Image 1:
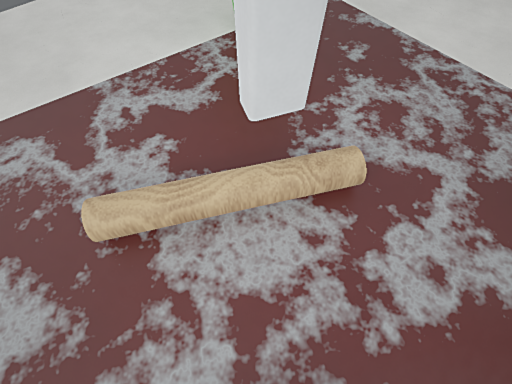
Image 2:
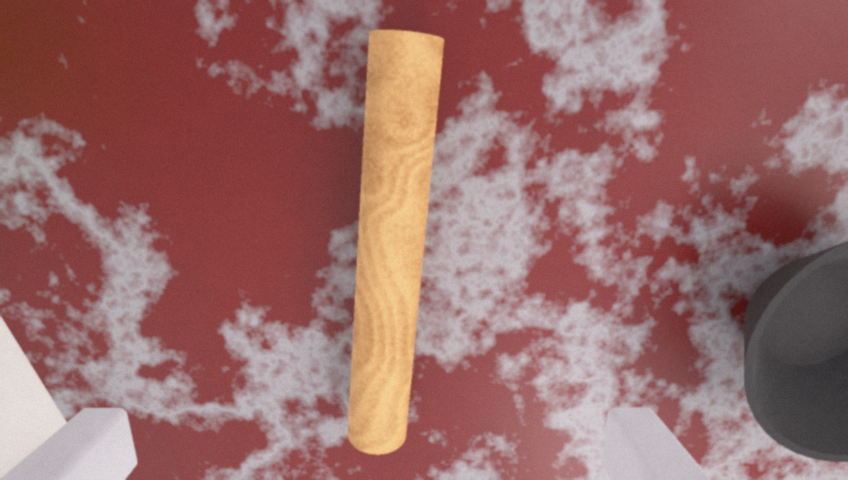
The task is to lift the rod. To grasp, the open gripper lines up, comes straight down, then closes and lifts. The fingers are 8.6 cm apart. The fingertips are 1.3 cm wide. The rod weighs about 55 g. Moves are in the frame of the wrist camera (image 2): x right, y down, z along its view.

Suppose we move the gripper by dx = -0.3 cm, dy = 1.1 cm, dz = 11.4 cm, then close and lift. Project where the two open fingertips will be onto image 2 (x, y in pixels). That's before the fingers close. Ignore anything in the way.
(291, 350) and (494, 350)

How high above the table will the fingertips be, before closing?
1.5 cm

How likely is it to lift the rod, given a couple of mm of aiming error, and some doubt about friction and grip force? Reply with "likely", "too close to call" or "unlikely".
likely

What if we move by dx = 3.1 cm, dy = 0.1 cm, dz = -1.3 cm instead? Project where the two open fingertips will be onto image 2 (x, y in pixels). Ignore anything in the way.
(281, 476) and (836, 476)

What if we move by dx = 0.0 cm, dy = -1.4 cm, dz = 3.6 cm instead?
(218, 323) and (551, 323)

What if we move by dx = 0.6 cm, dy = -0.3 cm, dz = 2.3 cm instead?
(217, 383) and (590, 383)

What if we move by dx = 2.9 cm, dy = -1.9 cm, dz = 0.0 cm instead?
(290, 331) and (762, 331)

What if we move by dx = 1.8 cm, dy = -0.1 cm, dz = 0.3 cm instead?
(236, 428) and (694, 428)

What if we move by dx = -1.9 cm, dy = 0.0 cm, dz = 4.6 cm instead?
(167, 368) and (473, 367)
